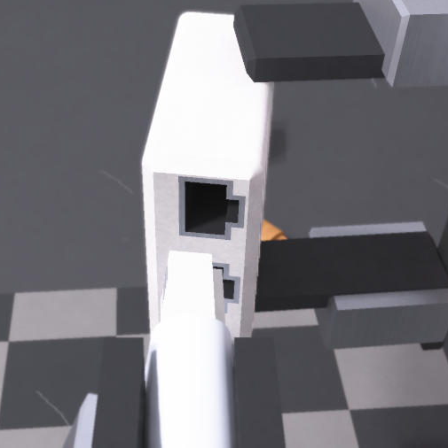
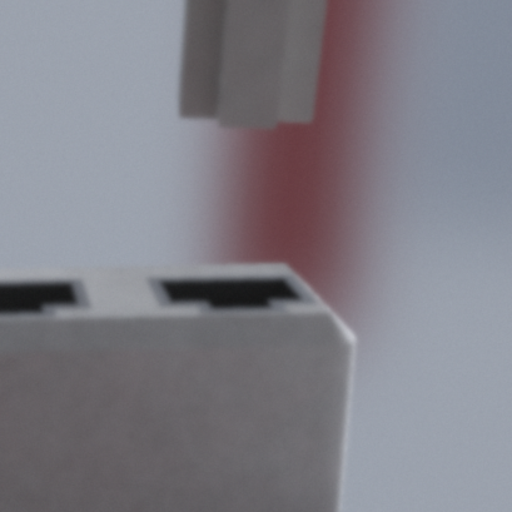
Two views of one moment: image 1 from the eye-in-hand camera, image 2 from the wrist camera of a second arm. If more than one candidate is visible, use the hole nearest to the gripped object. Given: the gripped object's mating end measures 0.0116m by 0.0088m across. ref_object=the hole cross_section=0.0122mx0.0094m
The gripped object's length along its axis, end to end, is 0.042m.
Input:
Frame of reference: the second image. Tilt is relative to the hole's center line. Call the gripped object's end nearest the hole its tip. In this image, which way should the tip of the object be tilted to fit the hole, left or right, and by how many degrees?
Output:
Right, 2 degrees
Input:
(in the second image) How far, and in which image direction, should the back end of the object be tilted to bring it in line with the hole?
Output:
2° to the left
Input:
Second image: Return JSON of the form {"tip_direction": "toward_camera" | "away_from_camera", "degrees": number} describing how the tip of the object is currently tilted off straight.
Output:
{"tip_direction": "away_from_camera", "degrees": 8}
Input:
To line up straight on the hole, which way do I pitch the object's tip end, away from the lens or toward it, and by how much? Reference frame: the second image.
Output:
Toward the lens, 8°
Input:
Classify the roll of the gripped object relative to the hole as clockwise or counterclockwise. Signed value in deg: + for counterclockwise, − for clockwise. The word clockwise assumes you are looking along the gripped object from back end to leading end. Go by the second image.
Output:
-8
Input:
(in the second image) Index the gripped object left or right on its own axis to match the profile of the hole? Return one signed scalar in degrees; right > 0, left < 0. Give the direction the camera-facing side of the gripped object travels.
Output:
+8
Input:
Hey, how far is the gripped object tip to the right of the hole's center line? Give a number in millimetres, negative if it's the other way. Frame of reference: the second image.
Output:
+0.4
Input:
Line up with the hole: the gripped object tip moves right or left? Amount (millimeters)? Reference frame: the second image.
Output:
0.4 mm left
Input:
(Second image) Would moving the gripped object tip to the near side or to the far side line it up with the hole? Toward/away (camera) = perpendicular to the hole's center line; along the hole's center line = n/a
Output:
near side
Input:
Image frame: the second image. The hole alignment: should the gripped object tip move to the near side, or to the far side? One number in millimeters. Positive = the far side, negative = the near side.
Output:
-1.4
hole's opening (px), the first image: x=205, y=208
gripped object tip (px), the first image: x=185, y=276
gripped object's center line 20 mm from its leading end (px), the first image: x=187, y=379
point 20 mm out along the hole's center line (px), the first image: x=190, y=295
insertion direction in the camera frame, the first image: [0.12, -0.68, 0.72]
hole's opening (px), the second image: x=229, y=290
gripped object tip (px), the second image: x=242, y=110
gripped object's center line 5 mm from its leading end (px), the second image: x=247, y=55
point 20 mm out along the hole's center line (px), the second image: x=240, y=74
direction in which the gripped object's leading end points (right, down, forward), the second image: [0.00, 0.89, 0.46]
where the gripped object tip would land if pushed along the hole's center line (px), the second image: x=233, y=286
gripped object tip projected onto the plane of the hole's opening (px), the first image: x=198, y=205
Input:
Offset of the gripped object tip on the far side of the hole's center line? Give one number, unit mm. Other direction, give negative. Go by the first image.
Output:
-0.5
